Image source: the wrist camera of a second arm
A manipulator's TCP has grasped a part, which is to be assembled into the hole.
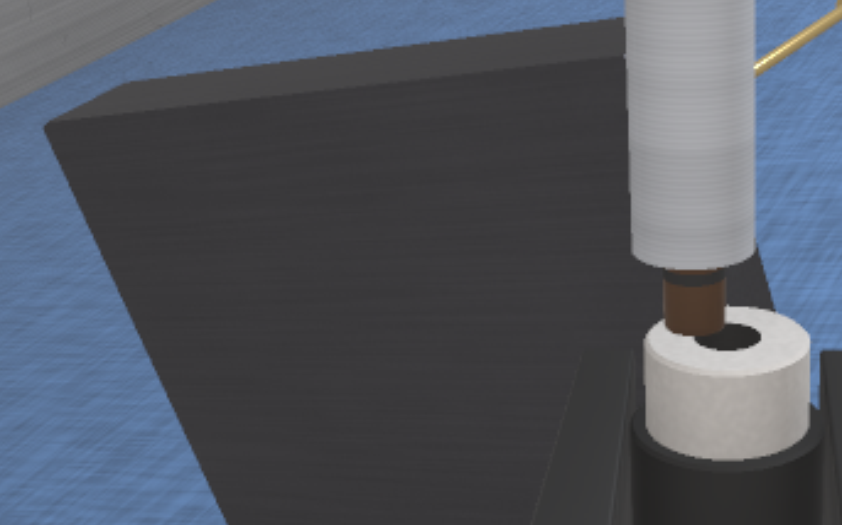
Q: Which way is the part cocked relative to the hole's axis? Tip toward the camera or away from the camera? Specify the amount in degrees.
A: toward, 1 degree
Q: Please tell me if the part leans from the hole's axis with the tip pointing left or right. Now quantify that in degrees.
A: 0 degrees
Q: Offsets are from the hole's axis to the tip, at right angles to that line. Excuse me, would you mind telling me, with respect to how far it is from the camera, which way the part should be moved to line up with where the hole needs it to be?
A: Nearer the camera
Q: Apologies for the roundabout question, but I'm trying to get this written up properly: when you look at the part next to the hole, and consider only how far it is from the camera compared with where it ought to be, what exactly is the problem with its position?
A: It's too far from the camera
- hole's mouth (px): (727,336)
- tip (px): (694,324)
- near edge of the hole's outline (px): (727,350)
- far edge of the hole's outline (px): (727,323)
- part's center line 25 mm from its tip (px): (690,56)
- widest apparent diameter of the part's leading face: 62 px
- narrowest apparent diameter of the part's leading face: 24 px
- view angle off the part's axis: 67 degrees
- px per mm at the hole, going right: 11.1
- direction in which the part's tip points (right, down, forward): [0.01, 0.95, 0.32]
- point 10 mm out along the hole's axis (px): (727,232)
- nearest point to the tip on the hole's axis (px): (727,334)
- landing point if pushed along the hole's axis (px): (694,326)
